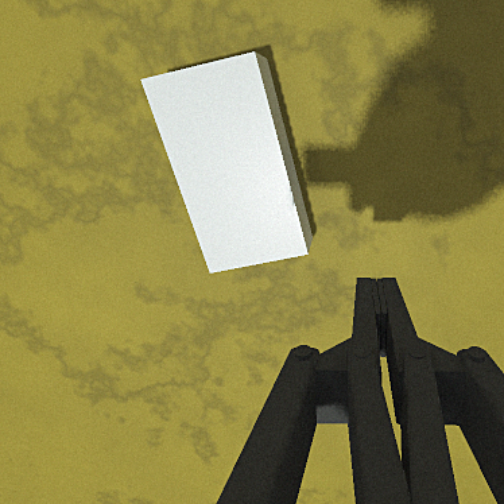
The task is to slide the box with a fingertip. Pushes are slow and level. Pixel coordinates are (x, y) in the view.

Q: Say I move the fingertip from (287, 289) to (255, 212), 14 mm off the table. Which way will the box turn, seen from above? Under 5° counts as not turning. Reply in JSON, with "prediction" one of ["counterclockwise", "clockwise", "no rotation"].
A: {"prediction": "no rotation"}

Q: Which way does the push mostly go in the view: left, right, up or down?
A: up
